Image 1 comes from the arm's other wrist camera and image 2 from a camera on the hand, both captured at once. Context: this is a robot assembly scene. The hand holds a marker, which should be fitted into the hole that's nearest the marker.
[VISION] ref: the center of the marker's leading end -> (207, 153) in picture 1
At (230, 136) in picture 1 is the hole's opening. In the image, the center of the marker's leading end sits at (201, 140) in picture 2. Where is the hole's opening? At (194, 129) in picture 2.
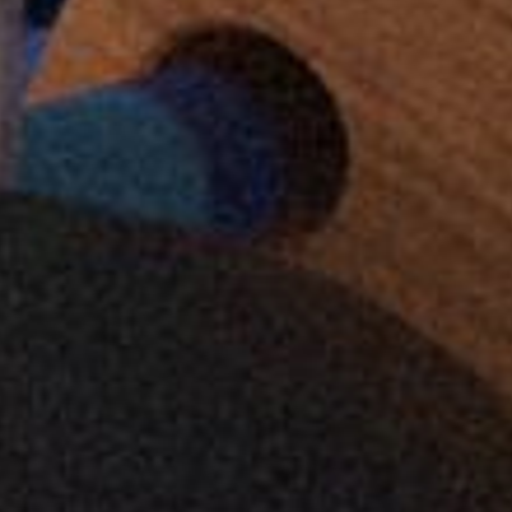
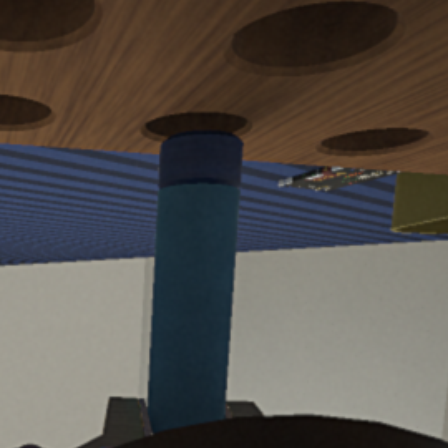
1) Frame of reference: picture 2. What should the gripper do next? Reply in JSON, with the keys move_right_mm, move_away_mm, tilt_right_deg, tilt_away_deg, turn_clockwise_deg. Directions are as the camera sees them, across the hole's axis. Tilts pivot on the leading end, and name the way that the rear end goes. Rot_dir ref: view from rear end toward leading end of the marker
{"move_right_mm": -1.3, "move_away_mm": -0.5, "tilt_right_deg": 0, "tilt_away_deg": 0, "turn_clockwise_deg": 0}
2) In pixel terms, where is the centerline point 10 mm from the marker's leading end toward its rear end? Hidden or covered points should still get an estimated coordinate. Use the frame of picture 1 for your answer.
(113, 178)
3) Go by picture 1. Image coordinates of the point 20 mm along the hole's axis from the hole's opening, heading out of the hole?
(39, 186)
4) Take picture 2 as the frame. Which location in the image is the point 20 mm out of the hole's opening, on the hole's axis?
(188, 241)
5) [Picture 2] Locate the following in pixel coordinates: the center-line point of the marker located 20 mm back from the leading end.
(194, 251)
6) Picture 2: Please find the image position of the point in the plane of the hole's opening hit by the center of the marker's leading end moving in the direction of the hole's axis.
(202, 130)
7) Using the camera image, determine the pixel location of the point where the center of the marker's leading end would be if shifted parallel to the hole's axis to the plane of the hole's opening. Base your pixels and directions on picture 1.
(223, 148)
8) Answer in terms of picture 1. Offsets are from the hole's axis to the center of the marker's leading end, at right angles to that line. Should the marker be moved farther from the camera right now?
No
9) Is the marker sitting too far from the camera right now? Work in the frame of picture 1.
Yes
